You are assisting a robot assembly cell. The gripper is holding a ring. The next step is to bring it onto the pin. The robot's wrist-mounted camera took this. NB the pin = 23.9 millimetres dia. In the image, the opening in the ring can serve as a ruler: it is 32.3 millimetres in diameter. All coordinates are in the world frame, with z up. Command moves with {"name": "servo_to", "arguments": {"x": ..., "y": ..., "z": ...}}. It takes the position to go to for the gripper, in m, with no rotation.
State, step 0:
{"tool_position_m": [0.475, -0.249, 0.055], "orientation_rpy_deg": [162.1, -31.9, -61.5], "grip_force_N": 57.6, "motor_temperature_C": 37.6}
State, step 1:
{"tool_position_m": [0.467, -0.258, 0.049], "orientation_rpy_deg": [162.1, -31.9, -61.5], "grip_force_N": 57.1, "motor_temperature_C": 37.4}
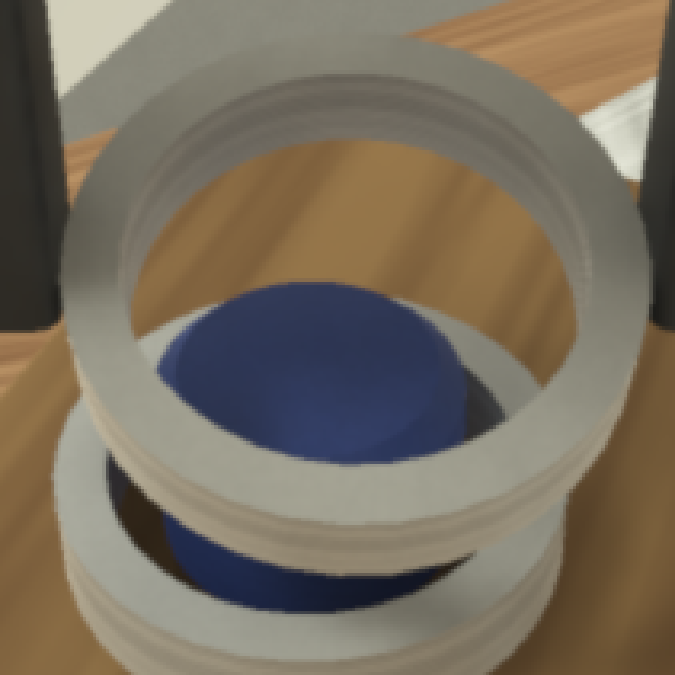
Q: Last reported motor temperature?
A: 37.4 C
